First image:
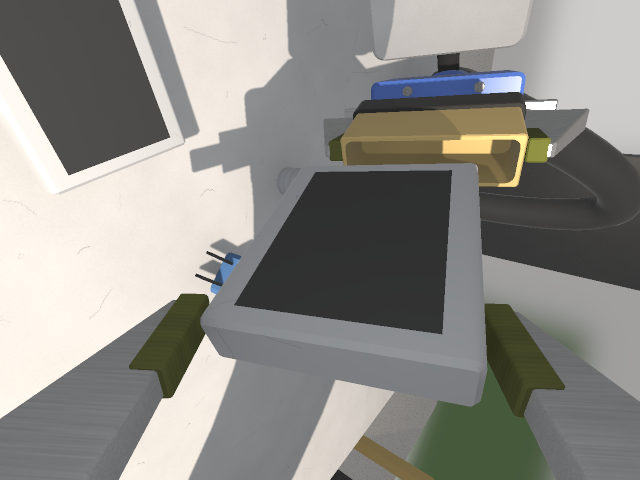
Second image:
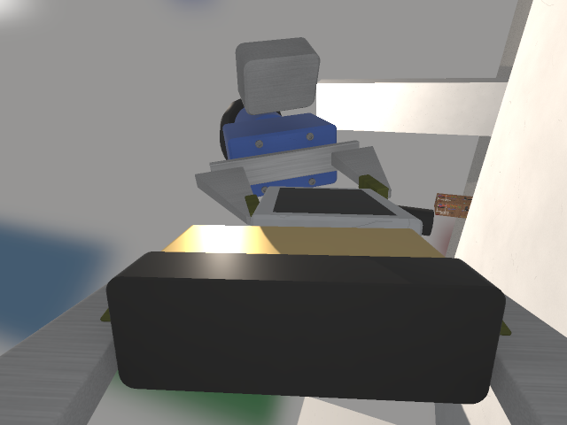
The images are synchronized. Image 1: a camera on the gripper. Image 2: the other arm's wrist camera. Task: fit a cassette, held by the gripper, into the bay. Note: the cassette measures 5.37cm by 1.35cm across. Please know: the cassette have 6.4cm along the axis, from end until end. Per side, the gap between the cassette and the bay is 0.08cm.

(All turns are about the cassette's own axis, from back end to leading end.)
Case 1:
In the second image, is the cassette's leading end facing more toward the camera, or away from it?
toward
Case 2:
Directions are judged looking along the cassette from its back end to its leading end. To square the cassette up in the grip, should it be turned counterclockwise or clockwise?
clockwise
